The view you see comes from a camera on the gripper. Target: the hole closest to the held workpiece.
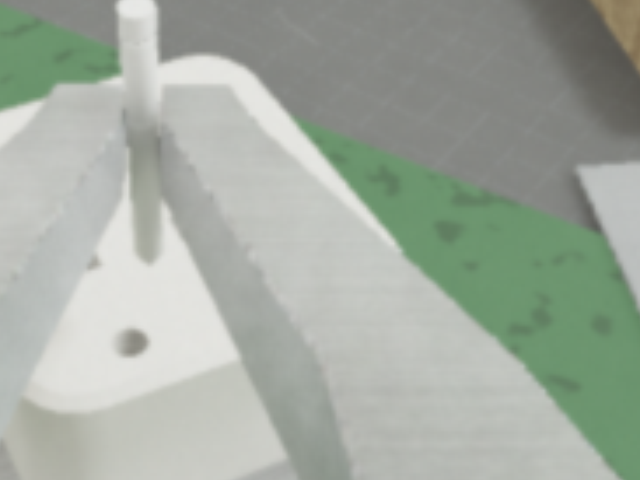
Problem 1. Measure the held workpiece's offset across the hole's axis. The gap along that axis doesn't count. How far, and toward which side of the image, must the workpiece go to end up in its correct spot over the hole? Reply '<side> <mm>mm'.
left 3.4mm
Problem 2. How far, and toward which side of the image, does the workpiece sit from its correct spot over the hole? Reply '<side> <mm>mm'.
right 3.4mm
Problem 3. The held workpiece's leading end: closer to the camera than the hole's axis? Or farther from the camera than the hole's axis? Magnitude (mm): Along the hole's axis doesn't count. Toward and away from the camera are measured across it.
Farther, 0.6 mm
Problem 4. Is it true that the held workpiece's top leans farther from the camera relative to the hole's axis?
No
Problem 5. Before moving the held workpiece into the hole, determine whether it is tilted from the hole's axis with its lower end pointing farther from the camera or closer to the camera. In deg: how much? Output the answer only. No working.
Farther, 5°
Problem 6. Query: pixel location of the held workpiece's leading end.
[149, 262]
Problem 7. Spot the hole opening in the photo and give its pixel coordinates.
[130, 342]
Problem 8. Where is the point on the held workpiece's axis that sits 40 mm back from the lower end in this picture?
[137, 29]
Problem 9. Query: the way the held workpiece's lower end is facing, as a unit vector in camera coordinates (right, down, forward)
[0.03, 0.72, 0.69]
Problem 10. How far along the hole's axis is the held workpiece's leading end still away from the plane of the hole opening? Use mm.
14.8 mm
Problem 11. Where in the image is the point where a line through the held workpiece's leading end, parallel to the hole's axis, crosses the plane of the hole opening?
[153, 338]
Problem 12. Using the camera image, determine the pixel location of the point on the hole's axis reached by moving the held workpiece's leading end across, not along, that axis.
[124, 267]
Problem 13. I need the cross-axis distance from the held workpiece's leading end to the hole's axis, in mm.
3.4 mm
